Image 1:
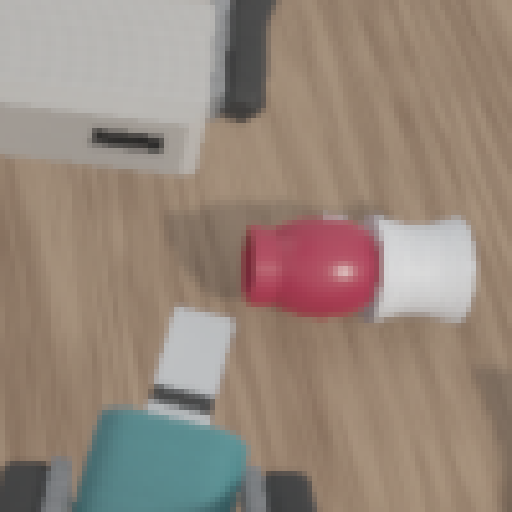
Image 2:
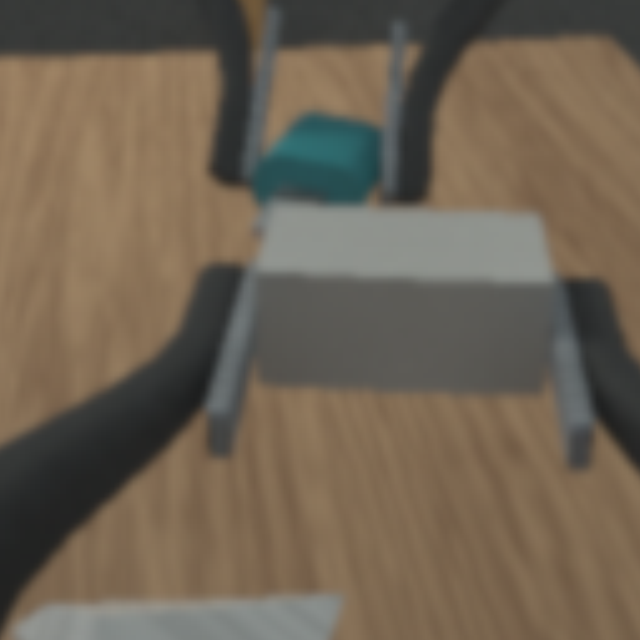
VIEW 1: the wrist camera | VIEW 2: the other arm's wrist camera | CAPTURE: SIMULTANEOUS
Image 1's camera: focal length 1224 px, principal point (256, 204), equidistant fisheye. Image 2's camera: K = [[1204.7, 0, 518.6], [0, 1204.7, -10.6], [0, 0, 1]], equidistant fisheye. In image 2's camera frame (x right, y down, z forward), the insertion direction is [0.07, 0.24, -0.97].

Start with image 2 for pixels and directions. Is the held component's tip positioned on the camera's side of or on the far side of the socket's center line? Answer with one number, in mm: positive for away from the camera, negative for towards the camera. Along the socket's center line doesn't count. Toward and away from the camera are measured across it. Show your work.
Image 2: tip at (274, 236), socket at (352, 249)
Image 1: tip at (204, 316), socket at (127, 140)
Let g be the gap along the axis, d the offset away from image 2's camera, and s the offset to the right in image 2
s ≈ -11.2 mm
In image 2 it looks 0.2 mm out along the axis: 0.44 g - 0.89 d - 0.07 s = 0.2
In image 1 it looks 22.1 mm out along the axis: 0.78 g + 0.61 d + 0.11 s = 22.1
Solving: g = 21.2 mm, d = 11.1 mm
=> 11.1
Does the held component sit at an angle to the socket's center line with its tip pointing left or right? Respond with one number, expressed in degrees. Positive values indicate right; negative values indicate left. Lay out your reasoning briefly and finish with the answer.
Tip at (274, 236)
30 mm back along its center line: (323, 167)
If it were straight, that would be at (294, 163)
The difference has a component of 29.4 px right
At about 5.69 px/mm, that's 29.4 / 5.69 = 5.2 mm
Its back end leans asin(5.2 / 30) = 10° that way, so its tip points left
=> -10
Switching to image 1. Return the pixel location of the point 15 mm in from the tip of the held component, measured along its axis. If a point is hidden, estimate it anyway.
(178, 414)
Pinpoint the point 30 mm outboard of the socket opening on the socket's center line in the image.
(105, 331)
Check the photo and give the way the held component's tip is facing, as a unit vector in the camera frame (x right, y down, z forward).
[0.20, -0.78, 0.59]
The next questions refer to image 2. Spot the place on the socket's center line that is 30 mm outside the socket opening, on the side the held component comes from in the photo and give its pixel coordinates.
(363, 165)
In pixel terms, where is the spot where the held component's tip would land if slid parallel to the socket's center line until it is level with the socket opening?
(257, 301)
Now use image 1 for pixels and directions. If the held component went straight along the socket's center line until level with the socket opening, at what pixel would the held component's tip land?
(212, 190)
